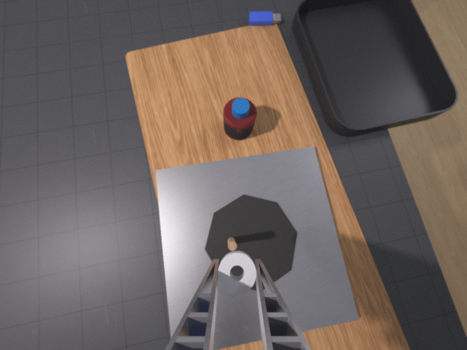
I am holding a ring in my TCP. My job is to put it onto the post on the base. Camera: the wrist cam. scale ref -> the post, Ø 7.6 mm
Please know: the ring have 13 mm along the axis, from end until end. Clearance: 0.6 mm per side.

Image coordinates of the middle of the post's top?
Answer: (232, 246)
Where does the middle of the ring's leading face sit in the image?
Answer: (236, 269)
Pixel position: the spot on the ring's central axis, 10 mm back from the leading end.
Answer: (237, 272)
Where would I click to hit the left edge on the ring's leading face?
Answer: (219, 269)
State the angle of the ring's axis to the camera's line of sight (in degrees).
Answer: 10 degrees
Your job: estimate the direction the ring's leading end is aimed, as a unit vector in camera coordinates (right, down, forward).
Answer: [0.01, 0.24, 0.97]
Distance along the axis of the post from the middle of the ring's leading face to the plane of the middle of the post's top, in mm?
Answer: Can't tell exactly when looking along the axis: probably 23 to 43 mm. A side view would settle it.
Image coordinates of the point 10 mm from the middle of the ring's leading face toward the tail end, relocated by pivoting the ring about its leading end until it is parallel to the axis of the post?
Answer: (237, 272)
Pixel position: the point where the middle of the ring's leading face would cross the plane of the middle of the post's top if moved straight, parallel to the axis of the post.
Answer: (234, 259)
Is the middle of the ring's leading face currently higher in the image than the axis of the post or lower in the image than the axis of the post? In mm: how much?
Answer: lower, 10.6 mm
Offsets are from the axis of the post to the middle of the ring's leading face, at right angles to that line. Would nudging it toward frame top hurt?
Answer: No
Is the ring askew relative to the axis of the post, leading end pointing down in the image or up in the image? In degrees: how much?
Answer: down, 2 degrees
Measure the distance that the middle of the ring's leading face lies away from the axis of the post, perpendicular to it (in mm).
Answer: 10.8 mm
